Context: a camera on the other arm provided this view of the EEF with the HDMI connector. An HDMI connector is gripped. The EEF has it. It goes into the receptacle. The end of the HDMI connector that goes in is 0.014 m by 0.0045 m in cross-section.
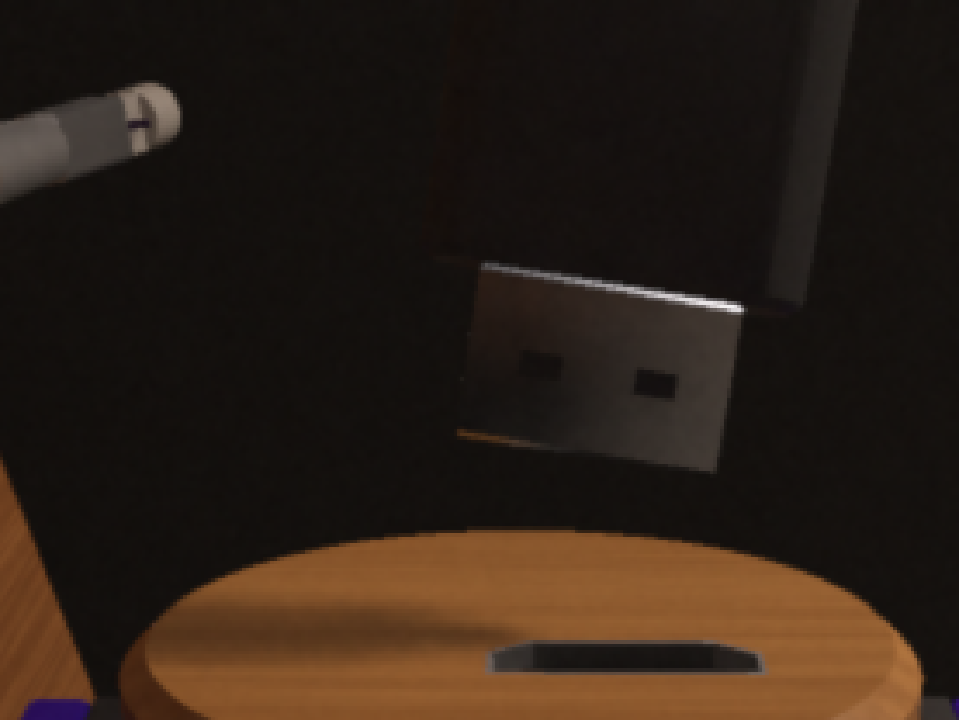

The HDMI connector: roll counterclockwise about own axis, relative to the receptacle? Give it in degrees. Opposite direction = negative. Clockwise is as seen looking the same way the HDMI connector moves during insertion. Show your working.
Across its tip, its midline runs from (454, 434) to (709, 475)
Matched to the receptacle, that would run from (454, 434) to (709, 476)
So it's rolled about 2° counterclockwise
=> 2
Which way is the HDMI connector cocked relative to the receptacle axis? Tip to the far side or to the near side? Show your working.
If it were straight, the HDMI connector would be seen about 76° from end-on
It's seen about 89° from end-on
Its tail end leans 89 - 76 = 13° to the far side, so its tip points to the near side
=> Near side
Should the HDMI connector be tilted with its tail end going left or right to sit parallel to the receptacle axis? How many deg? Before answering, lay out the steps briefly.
Tip at (582, 455)
20 mm back along its center line: (644, 75)
If it were straight, that would be at (586, 66)
The difference has a component of 58.1 px right
At about 19.39 px/mm, that's 58.1 / 19.39 = 3.0 mm
Its tail end leans asin(3.0 / 20) = 9° that way, so its tip points left
=> Left, 9°
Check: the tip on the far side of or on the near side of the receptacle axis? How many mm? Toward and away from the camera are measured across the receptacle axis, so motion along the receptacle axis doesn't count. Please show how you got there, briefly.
Tip at (582, 455), receptacle at (624, 657)
Gap along the axis ≈ 9.9 mm
Pushed straight in, it lands at (580, 628)
Its miss has a component of 28.4 px to the far side
Scale that way ≈ 5.85 px/mm
Offset = 28.4 / 5.85 = 4.9 mm
=> Far side, 4.9 mm
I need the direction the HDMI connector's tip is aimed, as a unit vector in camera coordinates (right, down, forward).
[-0.16, 0.97, 0.17]
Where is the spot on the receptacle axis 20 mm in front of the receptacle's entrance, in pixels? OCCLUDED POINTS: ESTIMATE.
(632, 281)
